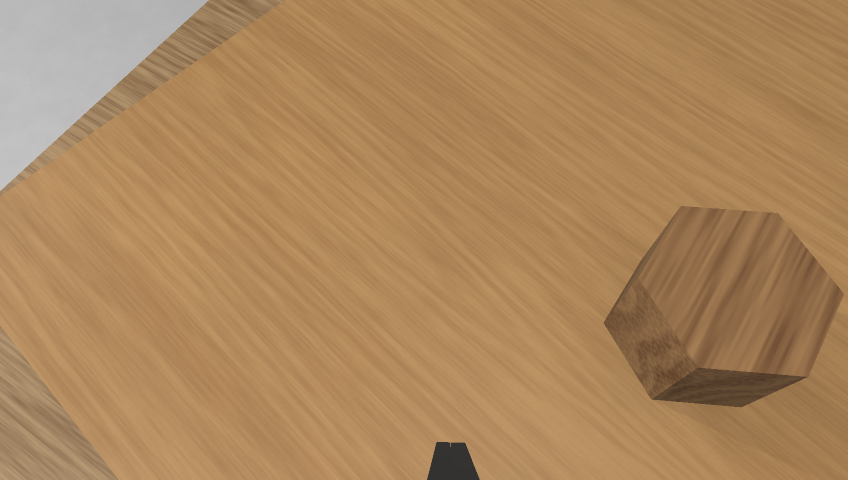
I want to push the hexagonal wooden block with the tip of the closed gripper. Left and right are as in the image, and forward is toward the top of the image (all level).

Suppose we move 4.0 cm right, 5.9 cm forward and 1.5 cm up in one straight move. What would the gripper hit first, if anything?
Nothing

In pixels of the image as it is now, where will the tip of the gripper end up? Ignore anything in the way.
[587, 236]

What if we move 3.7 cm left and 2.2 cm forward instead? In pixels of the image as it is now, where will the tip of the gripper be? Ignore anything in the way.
[317, 379]

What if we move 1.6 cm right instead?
[512, 460]

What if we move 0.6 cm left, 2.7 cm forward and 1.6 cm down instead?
[427, 375]
